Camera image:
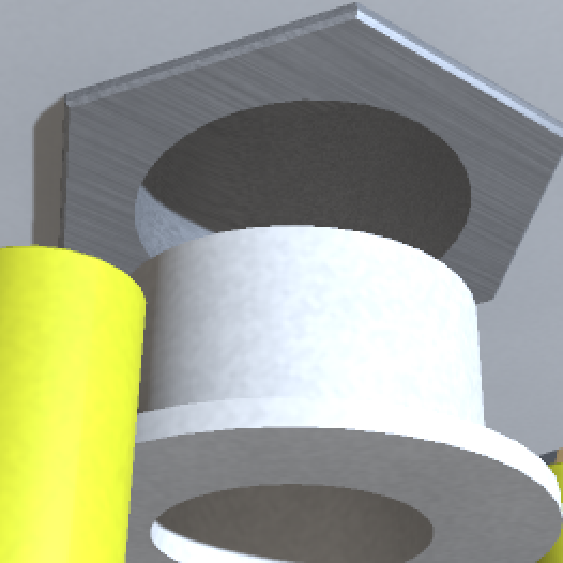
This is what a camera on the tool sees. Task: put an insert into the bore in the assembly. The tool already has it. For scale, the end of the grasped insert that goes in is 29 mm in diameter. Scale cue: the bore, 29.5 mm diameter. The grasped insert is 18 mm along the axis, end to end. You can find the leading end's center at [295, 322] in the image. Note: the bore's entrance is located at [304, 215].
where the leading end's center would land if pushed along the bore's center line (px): [286, 197]
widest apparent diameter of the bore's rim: 337 px
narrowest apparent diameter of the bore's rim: 207 px
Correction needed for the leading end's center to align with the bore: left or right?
right
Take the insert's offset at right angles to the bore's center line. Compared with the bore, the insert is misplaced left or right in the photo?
Left
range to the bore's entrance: 11.7 cm
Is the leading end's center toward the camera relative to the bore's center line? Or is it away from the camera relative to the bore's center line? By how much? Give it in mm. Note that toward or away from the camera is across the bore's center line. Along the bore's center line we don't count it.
toward, 2.6 mm
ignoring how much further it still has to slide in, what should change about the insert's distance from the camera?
make it farther
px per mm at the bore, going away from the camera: 7.0
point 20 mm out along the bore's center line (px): [321, 415]
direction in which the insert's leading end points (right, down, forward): [-0.01, -0.84, 0.54]
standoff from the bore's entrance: 12.9 mm
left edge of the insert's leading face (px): [115, 325]
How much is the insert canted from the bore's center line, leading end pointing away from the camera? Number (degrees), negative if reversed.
-5
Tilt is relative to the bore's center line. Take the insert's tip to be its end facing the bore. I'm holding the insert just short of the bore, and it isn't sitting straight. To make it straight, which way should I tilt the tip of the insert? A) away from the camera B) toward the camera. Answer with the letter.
A
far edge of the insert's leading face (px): [303, 400]
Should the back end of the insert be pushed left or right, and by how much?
Right, 4°
